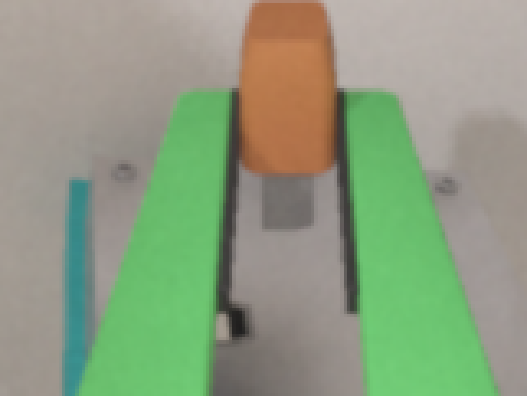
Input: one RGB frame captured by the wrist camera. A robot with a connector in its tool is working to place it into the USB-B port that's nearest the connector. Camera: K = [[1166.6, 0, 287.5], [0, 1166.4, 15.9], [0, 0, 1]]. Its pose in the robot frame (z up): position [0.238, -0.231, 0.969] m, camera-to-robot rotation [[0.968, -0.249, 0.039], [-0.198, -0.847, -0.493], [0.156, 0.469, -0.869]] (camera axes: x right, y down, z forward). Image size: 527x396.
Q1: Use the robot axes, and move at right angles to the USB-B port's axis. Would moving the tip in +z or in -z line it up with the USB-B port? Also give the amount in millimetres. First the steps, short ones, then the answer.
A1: Move right ≈ -6.8 mm, along [0.90, -0.35, 0.25]
Move away from the camera ≈ -1.8 mm, along [0.23, -0.09, -0.97]
z: -6.8 × 0.25 + -1.8 × -0.97 = 0.0 mm
=> 0.0 mm

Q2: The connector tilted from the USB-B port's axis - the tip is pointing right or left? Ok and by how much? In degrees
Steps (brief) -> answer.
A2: Tip at (288, 215)
30 mm back along its center line: (288, 35)
If it were straight, that would be at (323, 36)
The difference has a component of 35.3 px left
At about 7.44 px/mm, that's 35.3 / 7.44 = 4.7 mm
Its rear end leans asin(4.7 / 30) = 9° that way, so its tip points right
=> 9 degrees right

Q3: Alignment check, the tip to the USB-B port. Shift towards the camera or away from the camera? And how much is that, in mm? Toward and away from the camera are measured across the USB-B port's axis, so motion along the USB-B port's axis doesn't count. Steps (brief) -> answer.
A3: Tip at (288, 215), USB-B port at (221, 321)
Gap along the axis ≈ 20.4 mm
Pushed straight in, it lands at (266, 321)
Its miss has a component of 8.2 px away from the camera
Scale that way ≈ 4.45 px/mm
Offset = 8.2 / 4.45 = 1.8 mm
=> 1.8 mm towards

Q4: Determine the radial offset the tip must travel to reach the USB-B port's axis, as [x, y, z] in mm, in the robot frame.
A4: [-6.6, 2.5, 0.1]

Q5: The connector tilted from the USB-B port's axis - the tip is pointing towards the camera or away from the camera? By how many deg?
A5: 2 degrees away

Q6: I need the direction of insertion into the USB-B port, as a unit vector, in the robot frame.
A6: [-0.36, -0.93, 0.00]

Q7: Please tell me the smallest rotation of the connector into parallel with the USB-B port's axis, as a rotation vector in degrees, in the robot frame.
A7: [0, 0, -9]
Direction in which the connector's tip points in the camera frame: [0.00, 0.88, 0.47]
